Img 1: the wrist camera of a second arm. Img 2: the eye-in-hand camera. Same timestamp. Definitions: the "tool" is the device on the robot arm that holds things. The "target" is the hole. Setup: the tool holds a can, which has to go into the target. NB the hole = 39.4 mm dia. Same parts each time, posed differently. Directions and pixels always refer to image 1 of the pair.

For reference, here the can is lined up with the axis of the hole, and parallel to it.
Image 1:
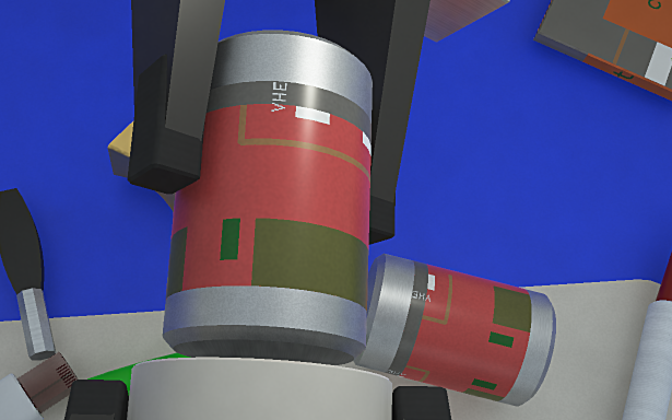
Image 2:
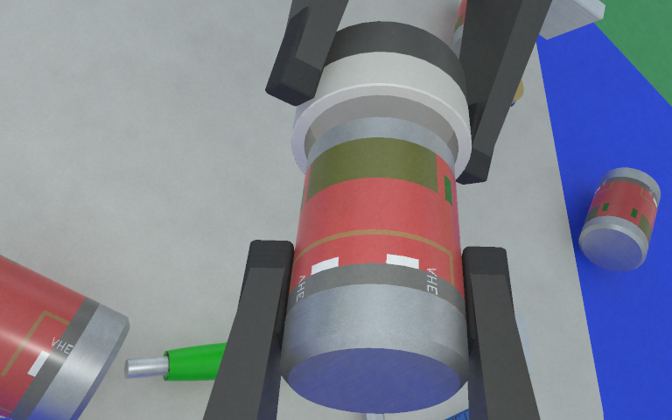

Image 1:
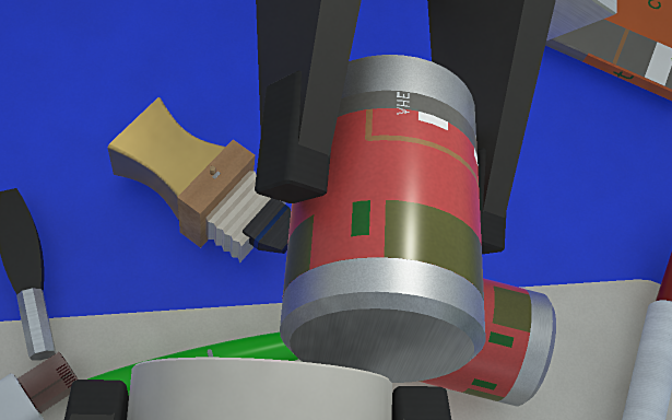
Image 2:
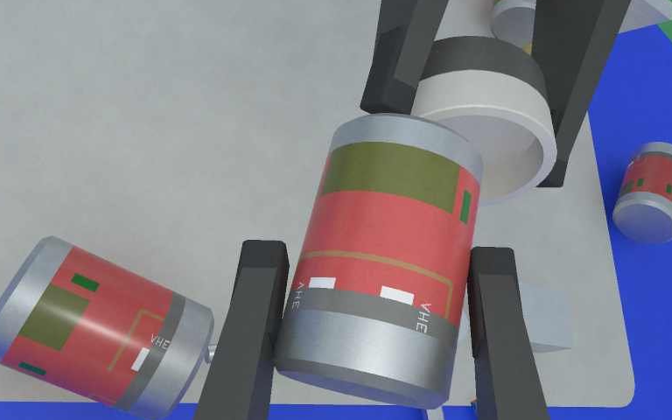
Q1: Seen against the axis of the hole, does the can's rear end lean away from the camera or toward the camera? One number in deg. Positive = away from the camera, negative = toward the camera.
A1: 15

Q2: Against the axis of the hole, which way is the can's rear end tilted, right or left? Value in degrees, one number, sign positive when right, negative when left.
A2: 1
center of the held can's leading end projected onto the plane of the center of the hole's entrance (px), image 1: (379, 382)
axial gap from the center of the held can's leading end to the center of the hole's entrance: 5.8 mm

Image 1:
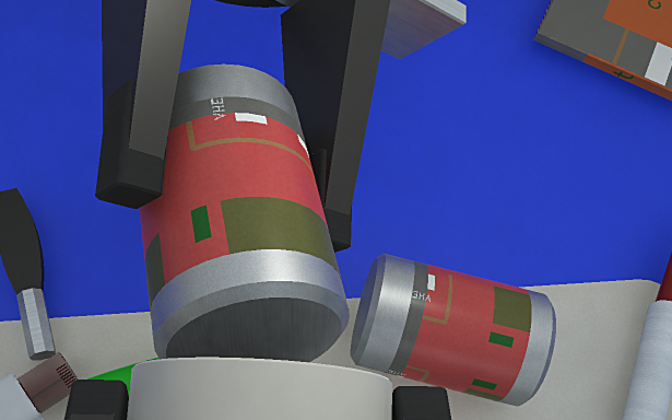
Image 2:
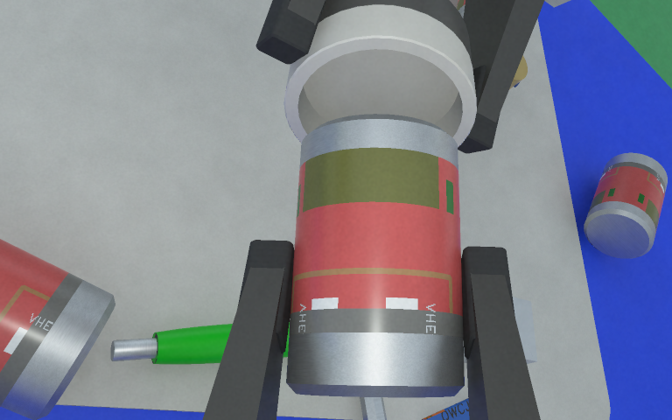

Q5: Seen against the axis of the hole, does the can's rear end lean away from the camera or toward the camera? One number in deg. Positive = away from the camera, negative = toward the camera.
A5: 18

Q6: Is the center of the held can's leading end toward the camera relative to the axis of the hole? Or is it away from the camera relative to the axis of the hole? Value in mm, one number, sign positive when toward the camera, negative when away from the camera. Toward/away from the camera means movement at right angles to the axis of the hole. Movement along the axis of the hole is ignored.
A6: -2.4

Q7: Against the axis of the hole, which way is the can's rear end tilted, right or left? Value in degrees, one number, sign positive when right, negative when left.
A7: -13
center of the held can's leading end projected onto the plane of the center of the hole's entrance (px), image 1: (252, 377)
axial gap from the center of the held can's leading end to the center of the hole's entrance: 6.2 mm

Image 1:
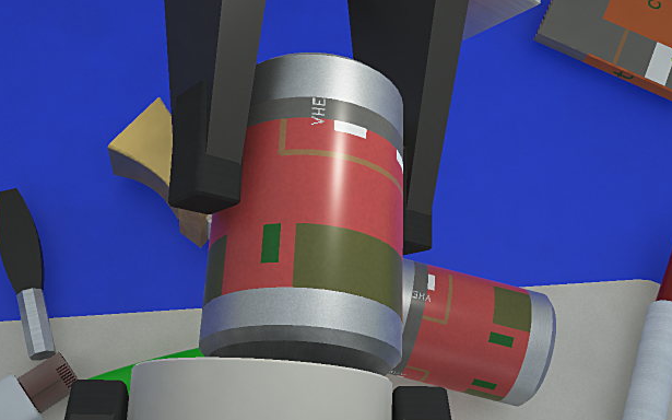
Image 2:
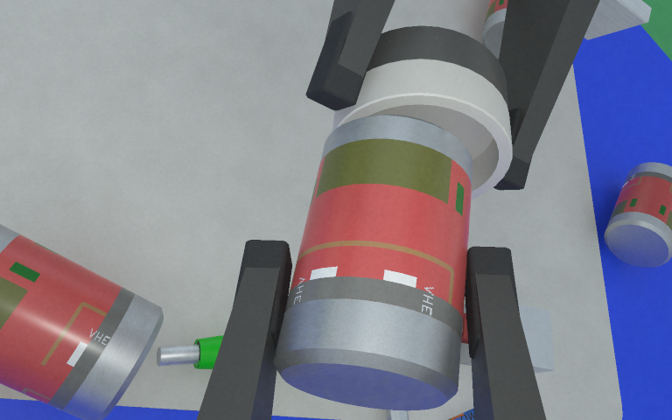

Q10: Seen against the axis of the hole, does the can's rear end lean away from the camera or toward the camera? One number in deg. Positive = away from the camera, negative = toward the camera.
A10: 6

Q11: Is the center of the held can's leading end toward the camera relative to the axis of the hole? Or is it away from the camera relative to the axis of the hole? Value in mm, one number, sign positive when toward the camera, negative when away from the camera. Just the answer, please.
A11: -0.4

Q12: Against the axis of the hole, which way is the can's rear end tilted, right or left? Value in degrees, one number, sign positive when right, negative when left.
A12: 1
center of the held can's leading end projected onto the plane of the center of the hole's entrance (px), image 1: (298, 378)
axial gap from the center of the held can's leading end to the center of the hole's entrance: 2.3 mm

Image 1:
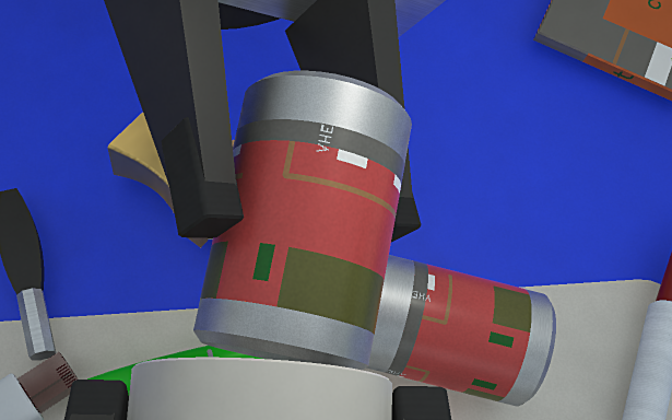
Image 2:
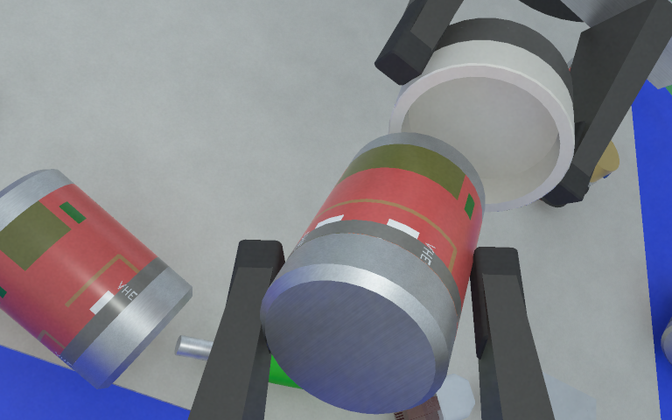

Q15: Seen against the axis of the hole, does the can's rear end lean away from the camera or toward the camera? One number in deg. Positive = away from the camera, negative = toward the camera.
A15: -5

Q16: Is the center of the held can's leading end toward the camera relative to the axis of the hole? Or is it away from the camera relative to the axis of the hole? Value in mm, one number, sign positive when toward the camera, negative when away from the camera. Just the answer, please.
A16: -19.3

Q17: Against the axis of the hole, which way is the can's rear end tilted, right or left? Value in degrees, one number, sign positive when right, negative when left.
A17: 8
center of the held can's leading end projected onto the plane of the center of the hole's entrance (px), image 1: (277, 388)
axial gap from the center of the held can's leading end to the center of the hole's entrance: 6.1 mm
